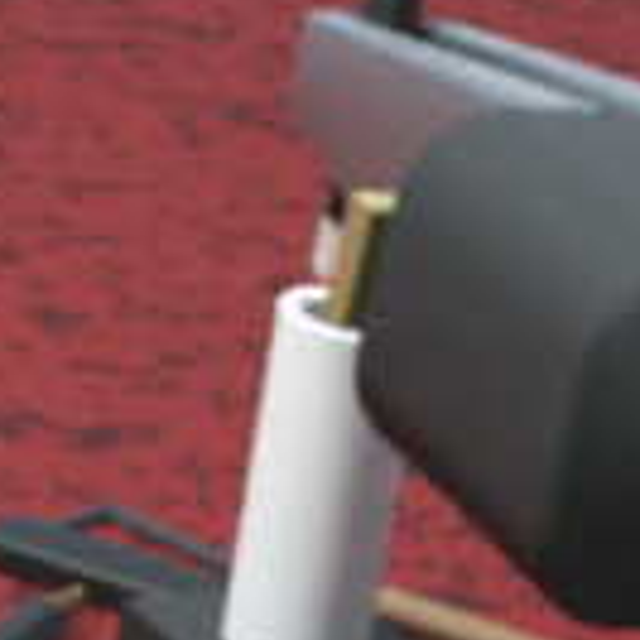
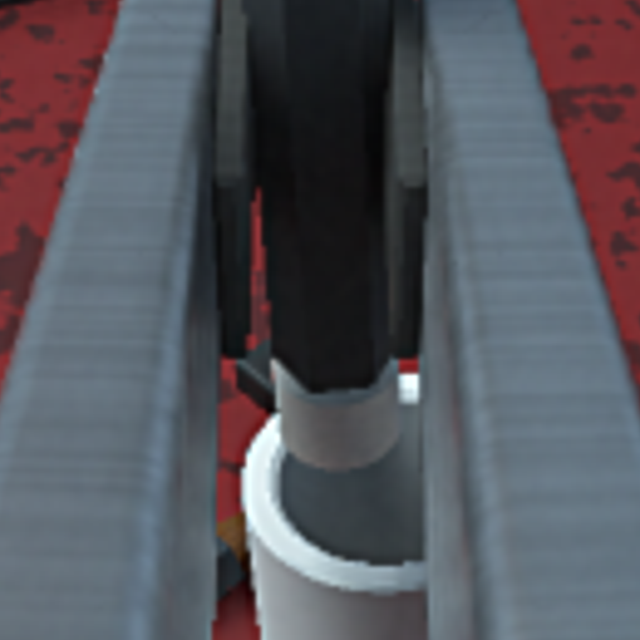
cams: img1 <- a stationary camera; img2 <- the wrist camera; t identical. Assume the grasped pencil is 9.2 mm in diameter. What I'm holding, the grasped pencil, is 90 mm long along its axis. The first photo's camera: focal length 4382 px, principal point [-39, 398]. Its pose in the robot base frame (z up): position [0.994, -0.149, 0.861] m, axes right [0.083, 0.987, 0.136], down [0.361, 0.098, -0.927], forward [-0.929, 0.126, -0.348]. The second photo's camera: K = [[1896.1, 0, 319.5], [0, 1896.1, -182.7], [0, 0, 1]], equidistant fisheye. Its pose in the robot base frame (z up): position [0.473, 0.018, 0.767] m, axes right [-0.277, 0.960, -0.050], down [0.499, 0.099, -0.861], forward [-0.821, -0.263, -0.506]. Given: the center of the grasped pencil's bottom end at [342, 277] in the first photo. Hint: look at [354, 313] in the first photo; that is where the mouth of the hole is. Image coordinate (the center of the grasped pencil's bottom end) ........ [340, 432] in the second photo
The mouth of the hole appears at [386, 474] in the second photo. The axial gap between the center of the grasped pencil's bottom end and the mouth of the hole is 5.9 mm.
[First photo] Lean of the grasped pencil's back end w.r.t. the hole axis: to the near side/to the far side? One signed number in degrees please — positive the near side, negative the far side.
-0.2
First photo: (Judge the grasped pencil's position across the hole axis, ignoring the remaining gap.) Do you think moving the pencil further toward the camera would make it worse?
Yes
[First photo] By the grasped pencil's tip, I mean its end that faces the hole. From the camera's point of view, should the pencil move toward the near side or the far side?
Toward the far side.
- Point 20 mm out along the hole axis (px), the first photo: [377, 187]
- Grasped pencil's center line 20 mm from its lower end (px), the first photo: [365, 150]
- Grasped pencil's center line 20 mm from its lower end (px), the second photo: [329, 241]
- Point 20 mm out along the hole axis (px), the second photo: [379, 295]
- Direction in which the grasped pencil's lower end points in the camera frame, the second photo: [0.04, 0.86, 0.51]
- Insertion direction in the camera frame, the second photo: [0.05, 0.86, 0.51]
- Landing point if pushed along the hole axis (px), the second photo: [343, 481]
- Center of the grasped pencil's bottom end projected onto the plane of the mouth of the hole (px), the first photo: [336, 314]
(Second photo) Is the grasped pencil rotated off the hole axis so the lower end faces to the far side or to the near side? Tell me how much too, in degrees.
0.0°
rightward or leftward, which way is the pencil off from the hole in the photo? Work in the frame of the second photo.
leftward
